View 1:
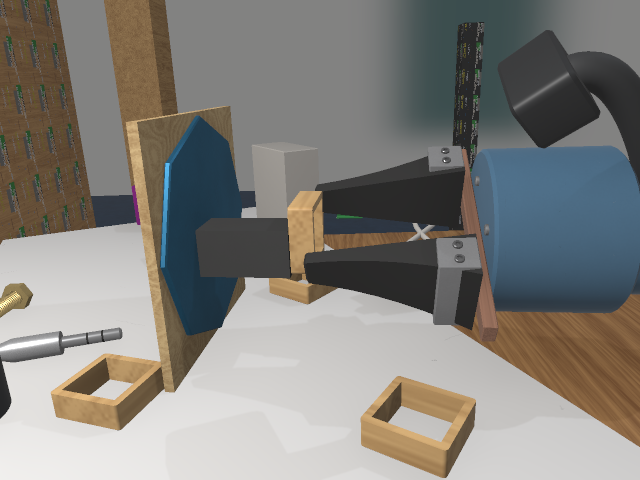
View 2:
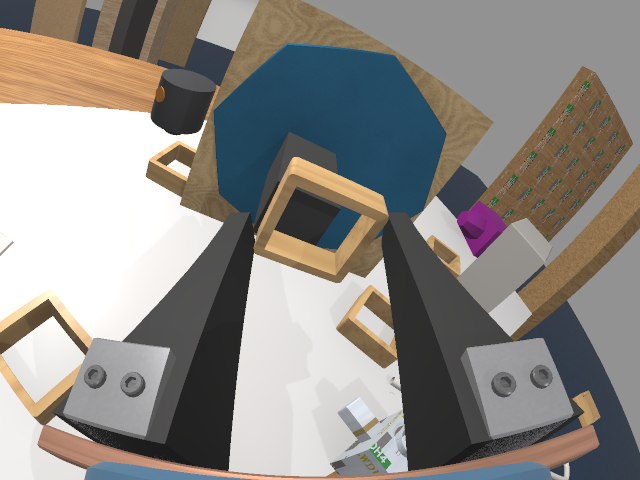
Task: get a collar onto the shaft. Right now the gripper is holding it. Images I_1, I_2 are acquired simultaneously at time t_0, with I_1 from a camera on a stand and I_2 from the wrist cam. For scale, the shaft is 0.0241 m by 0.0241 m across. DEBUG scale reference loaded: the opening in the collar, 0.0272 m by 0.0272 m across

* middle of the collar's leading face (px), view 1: [295, 231]
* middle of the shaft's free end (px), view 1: [293, 247]
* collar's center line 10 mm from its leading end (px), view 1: [315, 231]
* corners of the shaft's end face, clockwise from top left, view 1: [296, 217], [298, 261], [290, 278], [287, 231]
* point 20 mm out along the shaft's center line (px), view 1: [332, 247]
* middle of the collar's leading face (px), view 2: [318, 214]
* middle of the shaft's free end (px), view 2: [294, 220]
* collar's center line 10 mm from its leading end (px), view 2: [318, 231]
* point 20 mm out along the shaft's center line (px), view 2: [291, 258]
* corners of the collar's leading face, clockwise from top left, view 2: [293, 154], [385, 196], [338, 262], [257, 231]
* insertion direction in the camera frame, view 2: [0.00, -0.64, 0.77]
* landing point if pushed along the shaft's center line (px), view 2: [318, 213]
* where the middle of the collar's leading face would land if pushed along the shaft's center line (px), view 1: [294, 231]
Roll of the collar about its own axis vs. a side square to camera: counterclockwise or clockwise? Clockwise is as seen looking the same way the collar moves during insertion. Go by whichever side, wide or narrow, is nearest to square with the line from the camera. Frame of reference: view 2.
clockwise
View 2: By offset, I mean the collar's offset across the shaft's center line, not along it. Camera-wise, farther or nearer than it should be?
Nearer
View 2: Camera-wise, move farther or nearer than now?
Farther
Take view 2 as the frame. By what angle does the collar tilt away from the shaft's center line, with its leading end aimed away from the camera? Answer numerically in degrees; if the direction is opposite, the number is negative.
0
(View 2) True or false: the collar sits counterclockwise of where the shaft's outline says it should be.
True.
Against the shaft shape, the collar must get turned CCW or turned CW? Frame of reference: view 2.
CW
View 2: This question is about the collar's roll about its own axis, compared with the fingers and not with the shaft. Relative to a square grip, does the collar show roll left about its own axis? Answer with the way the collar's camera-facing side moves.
no
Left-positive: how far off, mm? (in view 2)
-8.3 mm
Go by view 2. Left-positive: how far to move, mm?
8.3 mm
